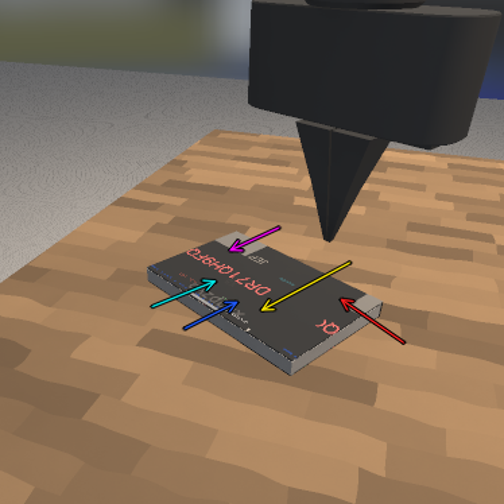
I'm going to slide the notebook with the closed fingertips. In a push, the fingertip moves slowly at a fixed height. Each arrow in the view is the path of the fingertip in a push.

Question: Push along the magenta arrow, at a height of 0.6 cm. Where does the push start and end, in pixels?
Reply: From (278, 227) to (230, 250)

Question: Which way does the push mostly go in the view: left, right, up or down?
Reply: left

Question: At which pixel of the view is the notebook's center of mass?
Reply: (258, 290)

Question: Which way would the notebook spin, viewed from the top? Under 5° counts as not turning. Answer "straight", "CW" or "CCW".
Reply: CCW
